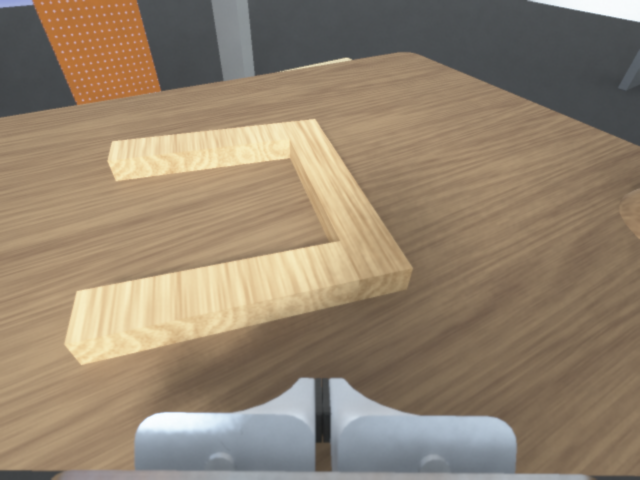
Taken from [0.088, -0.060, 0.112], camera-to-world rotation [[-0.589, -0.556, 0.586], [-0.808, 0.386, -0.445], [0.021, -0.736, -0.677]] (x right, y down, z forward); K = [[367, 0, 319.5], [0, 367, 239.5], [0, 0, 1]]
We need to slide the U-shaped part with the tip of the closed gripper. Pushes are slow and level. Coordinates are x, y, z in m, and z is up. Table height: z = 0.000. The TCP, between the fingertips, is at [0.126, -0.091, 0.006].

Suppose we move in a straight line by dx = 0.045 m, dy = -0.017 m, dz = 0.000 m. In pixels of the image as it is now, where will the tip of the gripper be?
[286, 272]

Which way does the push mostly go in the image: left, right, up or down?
up

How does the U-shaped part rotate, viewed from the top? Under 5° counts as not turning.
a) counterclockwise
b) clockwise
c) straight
c
